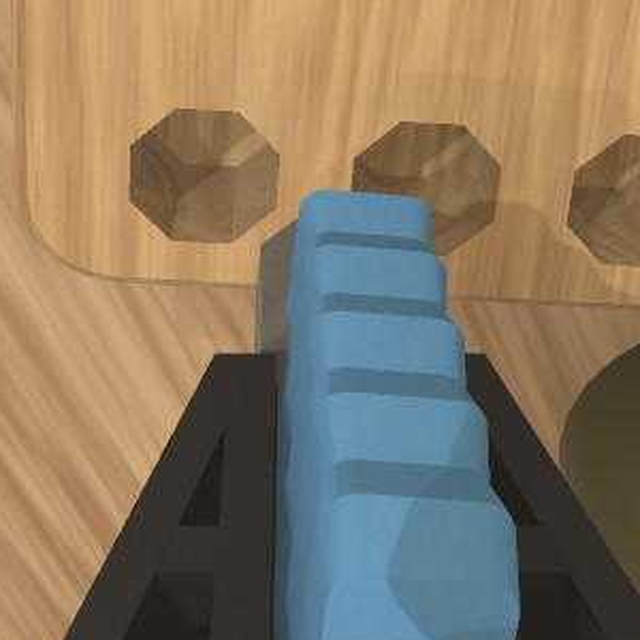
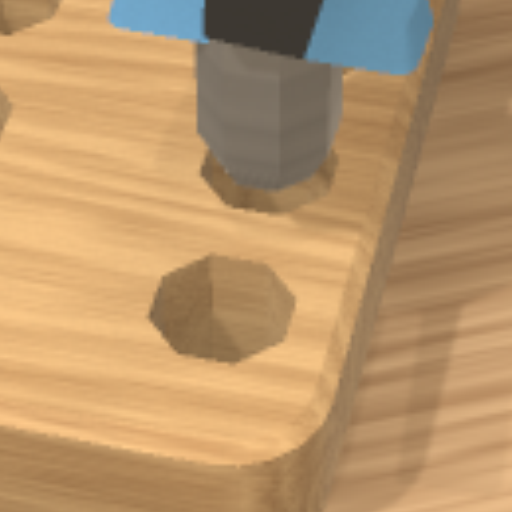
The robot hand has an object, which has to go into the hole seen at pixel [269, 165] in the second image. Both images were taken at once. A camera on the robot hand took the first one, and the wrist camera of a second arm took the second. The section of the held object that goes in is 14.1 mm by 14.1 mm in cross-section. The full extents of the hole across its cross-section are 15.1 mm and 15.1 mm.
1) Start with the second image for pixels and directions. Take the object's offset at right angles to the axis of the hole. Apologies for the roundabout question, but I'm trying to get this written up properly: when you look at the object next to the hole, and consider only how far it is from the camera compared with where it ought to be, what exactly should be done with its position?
Move it farther from the camera
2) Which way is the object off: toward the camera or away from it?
Toward the camera, 10 mm.
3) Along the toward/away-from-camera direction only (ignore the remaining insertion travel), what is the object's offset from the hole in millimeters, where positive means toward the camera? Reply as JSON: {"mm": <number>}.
{"mm": 10}
